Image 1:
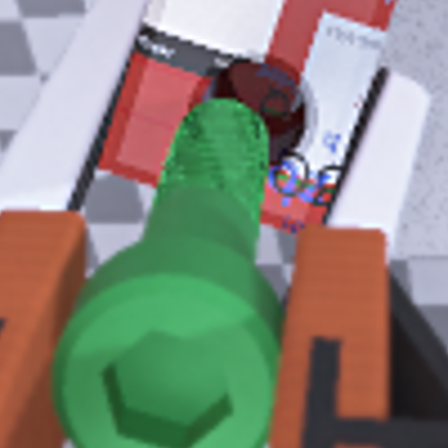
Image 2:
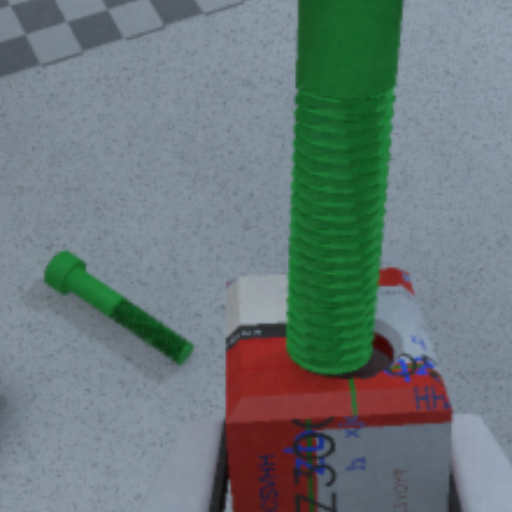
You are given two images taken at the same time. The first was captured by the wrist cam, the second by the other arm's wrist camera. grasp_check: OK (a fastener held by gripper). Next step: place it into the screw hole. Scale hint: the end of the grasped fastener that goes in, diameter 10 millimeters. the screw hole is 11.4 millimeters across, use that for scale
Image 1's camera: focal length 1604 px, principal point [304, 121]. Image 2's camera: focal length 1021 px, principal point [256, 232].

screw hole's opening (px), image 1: [252, 116]
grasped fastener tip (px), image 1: [221, 143]
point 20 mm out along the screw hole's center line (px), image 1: [236, 149]
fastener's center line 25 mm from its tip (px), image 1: [206, 213]
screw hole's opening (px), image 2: [345, 344]
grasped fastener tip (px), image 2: [328, 349]
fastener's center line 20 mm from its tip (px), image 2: [338, 193]
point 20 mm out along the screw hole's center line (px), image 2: [342, 188]
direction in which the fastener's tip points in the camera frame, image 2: [-0.01, 0.86, 0.51]
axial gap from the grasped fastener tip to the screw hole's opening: 2 mm
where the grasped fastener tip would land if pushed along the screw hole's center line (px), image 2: [329, 362]
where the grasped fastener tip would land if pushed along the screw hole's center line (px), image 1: [223, 140]

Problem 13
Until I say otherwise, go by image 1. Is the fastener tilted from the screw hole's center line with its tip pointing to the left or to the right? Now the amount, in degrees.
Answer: 2° left

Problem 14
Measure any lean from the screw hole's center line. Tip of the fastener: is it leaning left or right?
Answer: Left.

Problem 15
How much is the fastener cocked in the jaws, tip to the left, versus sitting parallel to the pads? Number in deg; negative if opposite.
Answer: 2

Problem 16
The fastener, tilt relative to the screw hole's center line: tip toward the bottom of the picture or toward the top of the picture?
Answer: up

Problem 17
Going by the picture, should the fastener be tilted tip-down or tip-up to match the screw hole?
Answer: tip-down

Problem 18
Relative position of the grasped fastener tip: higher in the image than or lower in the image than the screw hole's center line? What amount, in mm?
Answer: 3 mm lower

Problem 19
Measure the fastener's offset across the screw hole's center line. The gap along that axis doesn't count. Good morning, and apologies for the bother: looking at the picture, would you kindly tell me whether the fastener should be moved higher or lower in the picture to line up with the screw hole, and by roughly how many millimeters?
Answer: Higher, by 3 mm

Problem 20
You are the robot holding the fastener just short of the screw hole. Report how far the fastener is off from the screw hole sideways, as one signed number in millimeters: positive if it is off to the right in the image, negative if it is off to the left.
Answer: -3 mm

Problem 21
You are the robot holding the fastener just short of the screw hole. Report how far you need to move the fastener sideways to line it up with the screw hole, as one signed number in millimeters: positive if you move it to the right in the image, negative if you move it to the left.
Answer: +3 mm

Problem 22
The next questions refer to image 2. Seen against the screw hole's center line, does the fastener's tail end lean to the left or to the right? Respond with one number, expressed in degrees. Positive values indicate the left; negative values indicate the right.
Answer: -4

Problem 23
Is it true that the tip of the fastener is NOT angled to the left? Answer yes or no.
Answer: no

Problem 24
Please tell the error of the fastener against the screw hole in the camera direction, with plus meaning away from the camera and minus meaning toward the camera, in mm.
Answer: -4 mm

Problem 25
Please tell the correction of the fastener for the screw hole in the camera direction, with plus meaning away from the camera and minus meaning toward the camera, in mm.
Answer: +4 mm
